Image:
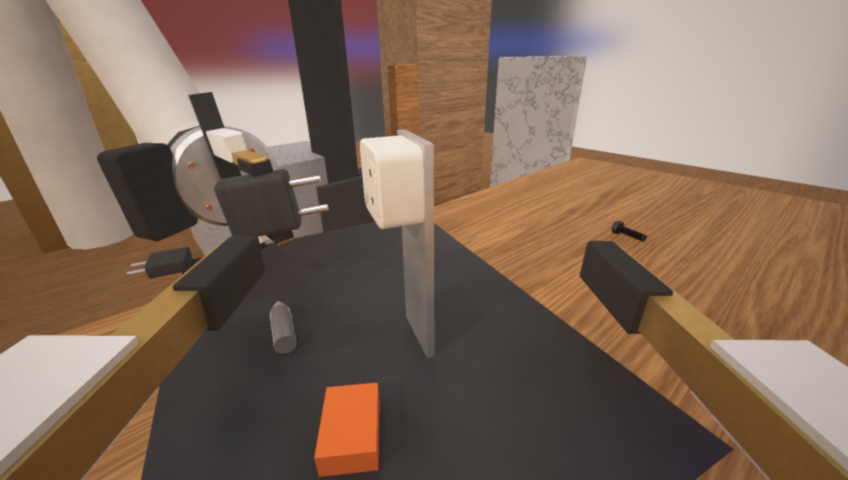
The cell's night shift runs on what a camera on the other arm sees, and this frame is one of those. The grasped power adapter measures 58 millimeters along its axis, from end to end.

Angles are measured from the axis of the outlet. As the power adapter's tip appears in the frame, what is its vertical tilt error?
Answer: Tip tilted up
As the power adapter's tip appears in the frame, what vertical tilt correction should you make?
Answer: Tip tilted down
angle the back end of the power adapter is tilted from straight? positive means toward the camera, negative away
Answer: -9°
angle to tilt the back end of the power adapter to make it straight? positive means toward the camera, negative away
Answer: +9°
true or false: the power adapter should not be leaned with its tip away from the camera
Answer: false
